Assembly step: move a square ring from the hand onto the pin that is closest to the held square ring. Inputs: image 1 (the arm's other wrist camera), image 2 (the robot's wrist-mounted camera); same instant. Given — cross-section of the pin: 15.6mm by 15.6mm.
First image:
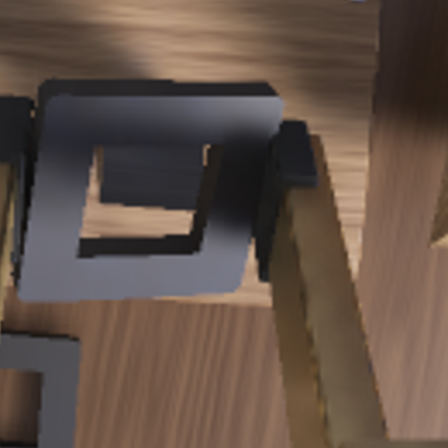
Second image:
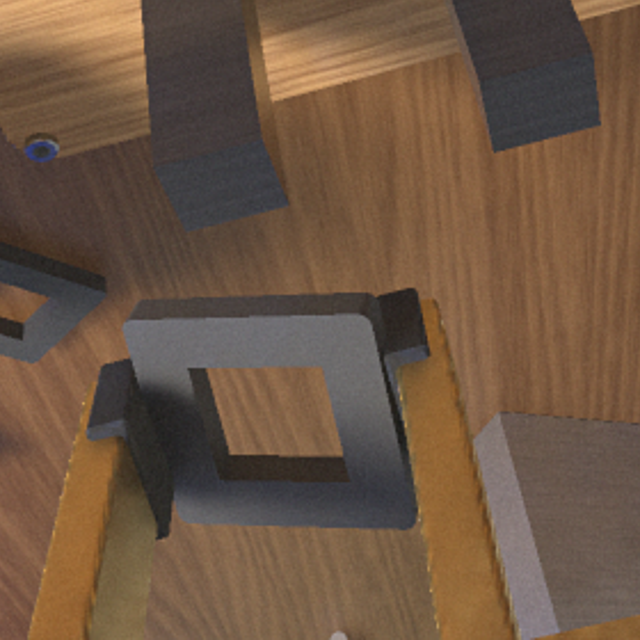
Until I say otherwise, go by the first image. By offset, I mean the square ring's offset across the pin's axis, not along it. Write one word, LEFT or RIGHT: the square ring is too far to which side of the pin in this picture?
LEFT
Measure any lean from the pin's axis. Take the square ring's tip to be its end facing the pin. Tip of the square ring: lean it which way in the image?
Right
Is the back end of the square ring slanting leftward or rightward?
It slants rightward.
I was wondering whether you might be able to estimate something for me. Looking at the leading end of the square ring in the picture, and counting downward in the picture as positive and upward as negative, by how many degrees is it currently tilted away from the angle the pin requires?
-25.8°
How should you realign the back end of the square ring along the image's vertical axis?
Tilt it up
